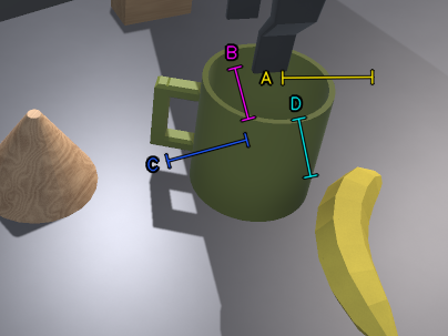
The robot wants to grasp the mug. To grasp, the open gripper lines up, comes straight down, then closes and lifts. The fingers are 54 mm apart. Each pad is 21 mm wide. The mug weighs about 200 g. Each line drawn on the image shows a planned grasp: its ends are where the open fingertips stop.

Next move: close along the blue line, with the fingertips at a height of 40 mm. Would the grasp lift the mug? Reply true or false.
true
